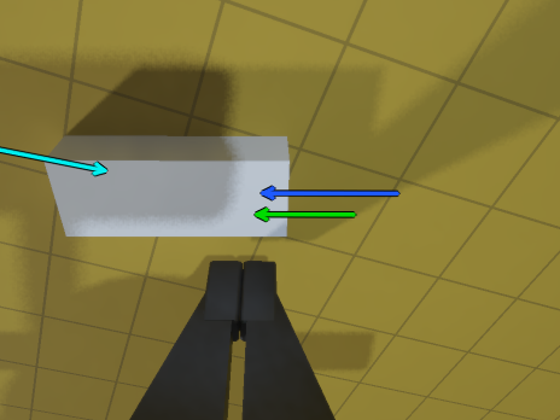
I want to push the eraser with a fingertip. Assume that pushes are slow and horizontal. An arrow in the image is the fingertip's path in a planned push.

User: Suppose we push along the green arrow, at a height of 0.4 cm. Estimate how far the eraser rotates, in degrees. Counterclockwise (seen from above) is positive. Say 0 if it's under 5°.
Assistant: -9
